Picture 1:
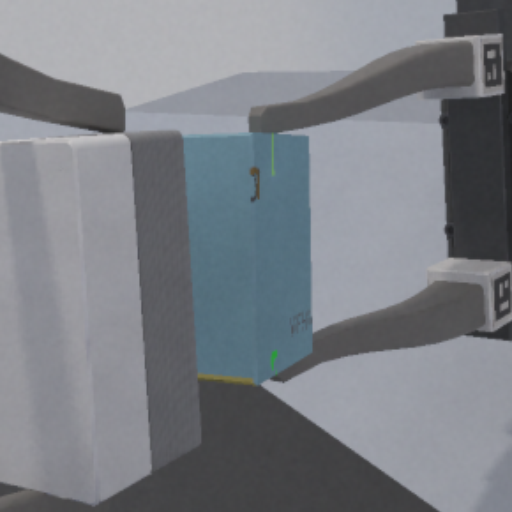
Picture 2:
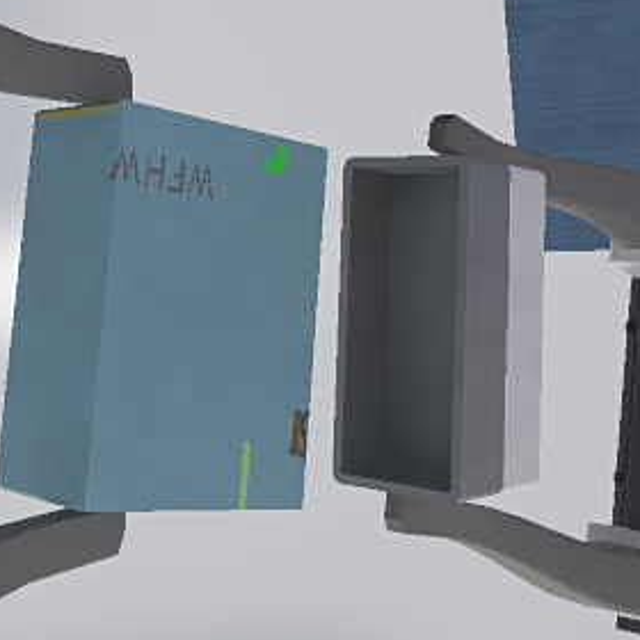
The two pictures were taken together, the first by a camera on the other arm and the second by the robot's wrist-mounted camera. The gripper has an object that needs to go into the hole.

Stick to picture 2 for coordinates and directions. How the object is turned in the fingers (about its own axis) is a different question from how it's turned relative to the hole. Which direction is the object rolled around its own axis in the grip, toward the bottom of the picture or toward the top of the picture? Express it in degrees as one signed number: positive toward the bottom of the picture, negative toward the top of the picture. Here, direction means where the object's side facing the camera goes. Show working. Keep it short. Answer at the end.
Across its leading end, its midline runs from (257, 493) to (282, 156)
Square in the fingers, that would run from (255, 492) to (284, 156)
So it's rolled about 1° toward the top of the picture
So: -1
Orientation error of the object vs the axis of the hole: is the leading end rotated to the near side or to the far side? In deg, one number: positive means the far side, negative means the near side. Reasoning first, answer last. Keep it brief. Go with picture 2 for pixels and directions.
If it were straight, the object would be seen about 36° from end-on
It's seen about 45° from end-on
Its rear end leans 45 - 36 = 9° to the far side, so its leading end points to the near side
So: -9
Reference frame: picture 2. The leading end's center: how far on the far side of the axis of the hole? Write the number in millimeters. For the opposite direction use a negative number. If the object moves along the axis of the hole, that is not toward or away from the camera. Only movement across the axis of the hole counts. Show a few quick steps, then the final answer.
Picture 2: leading end at (270, 321), hole at (399, 322)
Picture 1: leading end at (209, 258), hole at (136, 286)
Let g be the gap along the axis, d the offset away from picture 2's camera, and s the offset downward in picture 2
s ≈ -0.1 mm
In picture 2 it looks 17.2 mm out along the axis: 0.5 g + 0.87 d = 17.2
In picture 1 it looks 14.8 mm out along the axis: 0.61 g - 0.74 d + 0.28 s = 14.8
Solving: g = 28.5 mm, d = 3.4 mm
So: 3.4
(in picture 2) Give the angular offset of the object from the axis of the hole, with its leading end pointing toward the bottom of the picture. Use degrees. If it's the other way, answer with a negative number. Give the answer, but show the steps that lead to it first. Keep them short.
Leading end at (270, 321)
30 mm back along its center line: (96, 302)
If it were straight, that would be at (122, 321)
The difference has a component of 19.5 px toward the top of the picture
At about 8.36 px/mm, that's 19.5 / 8.36 = 2.3 mm
Its rear end leans asin(2.3 / 30) = 4° that way, so its leading end points toward the bottom of the picture
So: 4
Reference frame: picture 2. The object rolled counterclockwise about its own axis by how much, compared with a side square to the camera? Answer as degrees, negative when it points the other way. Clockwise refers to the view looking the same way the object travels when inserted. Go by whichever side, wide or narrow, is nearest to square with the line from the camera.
2
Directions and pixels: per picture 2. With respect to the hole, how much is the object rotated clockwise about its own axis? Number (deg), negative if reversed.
-1
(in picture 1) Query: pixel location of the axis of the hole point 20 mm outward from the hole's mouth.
(200, 266)
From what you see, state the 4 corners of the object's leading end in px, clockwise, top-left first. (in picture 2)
(241, 159), (327, 153), (302, 503), (214, 483)
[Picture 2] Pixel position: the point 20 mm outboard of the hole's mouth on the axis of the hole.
(325, 322)
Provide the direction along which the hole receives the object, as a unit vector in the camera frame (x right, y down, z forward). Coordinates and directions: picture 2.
[0.67, 0.11, 0.73]
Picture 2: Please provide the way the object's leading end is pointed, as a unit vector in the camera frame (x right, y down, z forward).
[0.78, 0.17, 0.61]
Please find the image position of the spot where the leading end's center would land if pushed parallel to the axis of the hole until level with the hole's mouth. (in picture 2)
(379, 321)
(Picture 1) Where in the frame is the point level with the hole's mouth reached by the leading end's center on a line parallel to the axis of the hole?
(119, 284)
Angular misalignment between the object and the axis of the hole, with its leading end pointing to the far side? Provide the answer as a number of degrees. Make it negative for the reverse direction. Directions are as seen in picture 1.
-10
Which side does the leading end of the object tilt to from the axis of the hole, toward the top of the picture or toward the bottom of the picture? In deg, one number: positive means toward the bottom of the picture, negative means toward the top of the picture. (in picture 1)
-1
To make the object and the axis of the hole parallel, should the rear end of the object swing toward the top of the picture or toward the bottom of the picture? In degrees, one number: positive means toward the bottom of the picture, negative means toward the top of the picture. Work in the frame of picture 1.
-1
